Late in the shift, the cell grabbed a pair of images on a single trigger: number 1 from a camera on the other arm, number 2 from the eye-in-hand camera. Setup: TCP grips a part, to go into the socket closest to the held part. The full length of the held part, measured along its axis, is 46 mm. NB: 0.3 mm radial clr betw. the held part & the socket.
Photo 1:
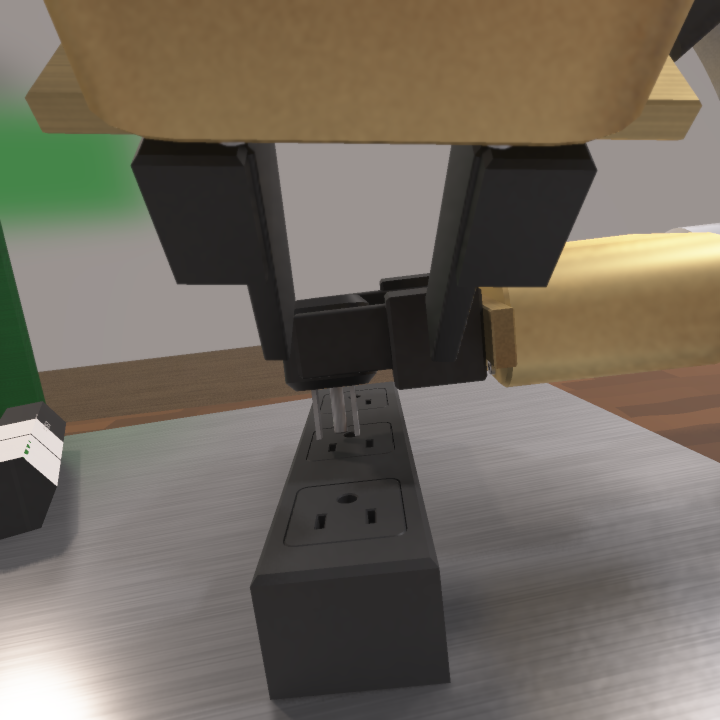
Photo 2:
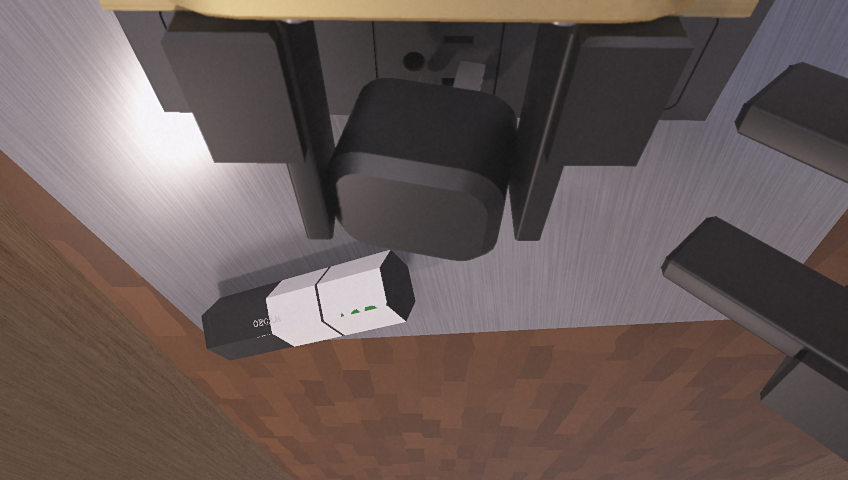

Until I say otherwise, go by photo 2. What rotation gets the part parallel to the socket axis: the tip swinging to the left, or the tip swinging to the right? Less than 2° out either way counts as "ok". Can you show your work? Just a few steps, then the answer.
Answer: Tip at x=451, y=82
30 mm back along its center line: x=426, y=165
If it were straight, that would be at x=453, y=168
The difference has a component of 26.5 px to the left
At about 4.42 px/mm, that's 26.5 / 4.42 = 6.0 mm
Its tail end leans asin(6.0 / 30) = 12° that way, so its tip points to the right
=> left
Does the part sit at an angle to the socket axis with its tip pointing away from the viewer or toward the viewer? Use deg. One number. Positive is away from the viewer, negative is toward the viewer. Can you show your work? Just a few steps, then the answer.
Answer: If it were straight, the part would be seen about 39° from end-on
It's seen about 39° from end-on
Its tail end leans 39 - 39 = 0°
=> 0
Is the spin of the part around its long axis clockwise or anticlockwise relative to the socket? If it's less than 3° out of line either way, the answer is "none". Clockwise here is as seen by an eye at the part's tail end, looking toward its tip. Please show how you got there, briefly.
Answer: Across its tip, its midline runs from x=420, y=77 to x=482, y=86
Matched to the socket, that would run from x=420, y=77 to x=482, y=86
So it's rolled about 0°
=> none
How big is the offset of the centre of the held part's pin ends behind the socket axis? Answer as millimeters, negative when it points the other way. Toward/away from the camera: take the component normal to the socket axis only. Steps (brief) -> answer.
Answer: Photo 2: tip at x=451, y=82, socket at x=437, y=61
Photo 1: tip at x=340, y=435, socket at x=351, y=440
Let g be the gap along the axis, d the offset away from photo 2's camera, and s the offset to the right in photo 2
s ≈ 3.5 mm
In photo 2 it looks 5.0 mm out along the axis: 0.6 g + 0.8 d - 0.02 s = 5.0
In photo 1 it looks 2.2 mm out along the axis: 0.94 g + 0.01 d - 0.34 s = 2.2
Solving: g = 3.6 mm, d = 3.7 mm
=> 3.7
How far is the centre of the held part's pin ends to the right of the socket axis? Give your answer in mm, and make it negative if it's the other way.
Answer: 3.5
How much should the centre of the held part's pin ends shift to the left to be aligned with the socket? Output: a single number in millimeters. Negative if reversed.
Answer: 3.5
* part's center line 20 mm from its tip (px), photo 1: x=333, y=377
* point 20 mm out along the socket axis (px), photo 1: x=344, y=385
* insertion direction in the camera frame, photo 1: [0.12, 0.97, 0.20]
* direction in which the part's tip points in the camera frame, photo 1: [0.11, 0.99, 0.00]
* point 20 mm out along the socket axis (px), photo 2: x=437, y=115
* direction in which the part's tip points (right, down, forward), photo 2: [0.21, -0.80, 0.56]
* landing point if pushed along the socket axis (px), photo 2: x=451, y=73
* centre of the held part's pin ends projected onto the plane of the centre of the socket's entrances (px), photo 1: x=341, y=444
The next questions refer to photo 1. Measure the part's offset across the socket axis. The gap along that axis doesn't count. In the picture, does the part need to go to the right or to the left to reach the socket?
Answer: It needs to go to the right.
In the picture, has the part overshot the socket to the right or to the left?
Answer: It has overshot to the left.
